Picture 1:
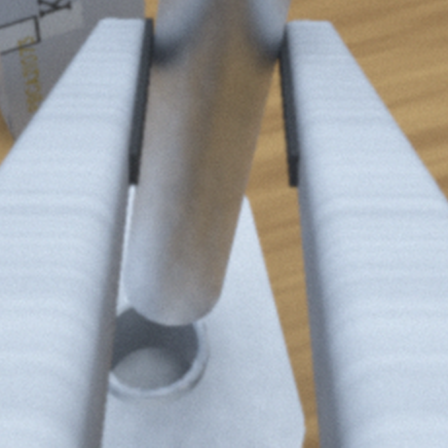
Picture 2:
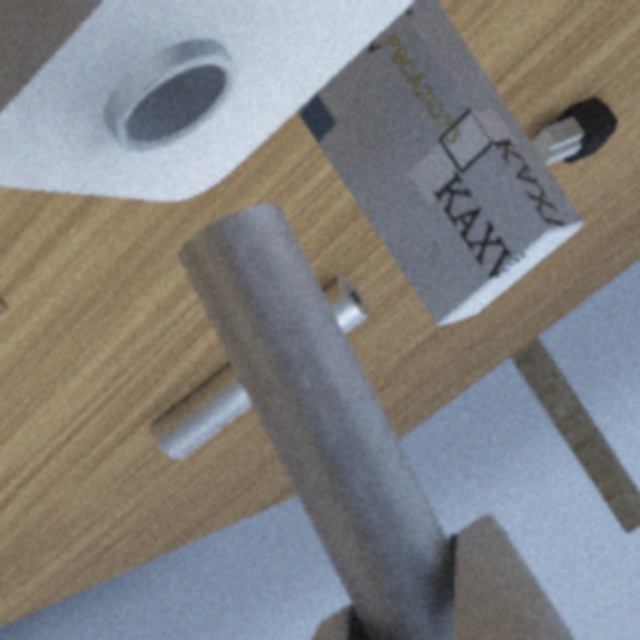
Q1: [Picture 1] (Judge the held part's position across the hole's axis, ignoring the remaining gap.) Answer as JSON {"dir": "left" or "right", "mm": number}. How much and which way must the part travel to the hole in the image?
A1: {"dir": "left", "mm": 4.4}
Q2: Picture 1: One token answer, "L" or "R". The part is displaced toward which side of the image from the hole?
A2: R
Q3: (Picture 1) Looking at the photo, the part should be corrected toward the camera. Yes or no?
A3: Yes
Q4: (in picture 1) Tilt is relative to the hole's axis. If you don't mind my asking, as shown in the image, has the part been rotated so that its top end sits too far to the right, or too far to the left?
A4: Its top end sits 6° too far to the right.
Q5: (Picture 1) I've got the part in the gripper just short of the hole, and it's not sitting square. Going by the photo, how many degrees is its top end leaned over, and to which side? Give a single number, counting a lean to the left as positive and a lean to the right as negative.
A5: -6°
